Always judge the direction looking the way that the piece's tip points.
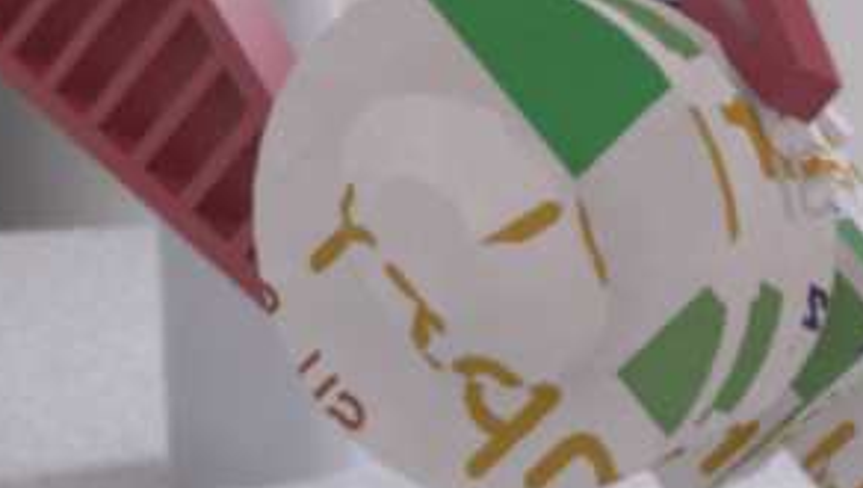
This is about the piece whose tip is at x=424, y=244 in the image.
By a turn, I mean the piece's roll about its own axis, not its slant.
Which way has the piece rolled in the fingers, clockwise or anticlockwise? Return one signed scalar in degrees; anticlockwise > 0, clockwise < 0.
5

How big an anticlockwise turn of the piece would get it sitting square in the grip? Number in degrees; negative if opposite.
-5
